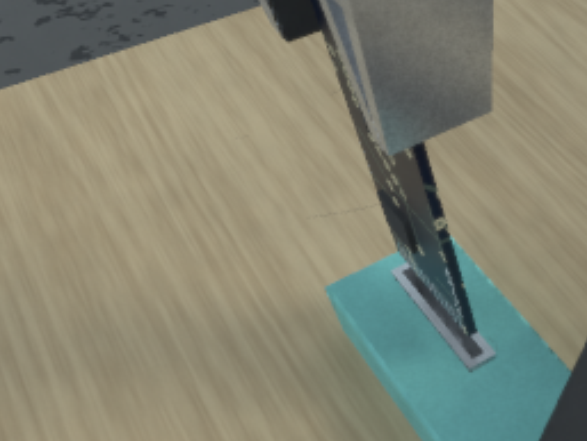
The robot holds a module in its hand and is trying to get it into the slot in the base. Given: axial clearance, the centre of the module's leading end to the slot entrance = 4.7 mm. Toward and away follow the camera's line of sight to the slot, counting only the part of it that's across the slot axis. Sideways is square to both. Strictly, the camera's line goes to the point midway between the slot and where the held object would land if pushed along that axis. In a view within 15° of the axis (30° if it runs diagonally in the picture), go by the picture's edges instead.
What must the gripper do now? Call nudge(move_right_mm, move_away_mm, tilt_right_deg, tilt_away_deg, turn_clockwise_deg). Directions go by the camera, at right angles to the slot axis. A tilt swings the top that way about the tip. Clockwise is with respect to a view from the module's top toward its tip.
nudge(-0.2, -0.1, 0, 0, 0)
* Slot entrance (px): (441, 310)
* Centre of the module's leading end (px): (436, 290)
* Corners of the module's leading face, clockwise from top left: (397, 251), (406, 247), (477, 332), (468, 338)
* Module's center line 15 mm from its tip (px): (415, 224)
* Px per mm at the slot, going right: 6.3
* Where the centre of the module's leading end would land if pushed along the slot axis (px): (442, 309)
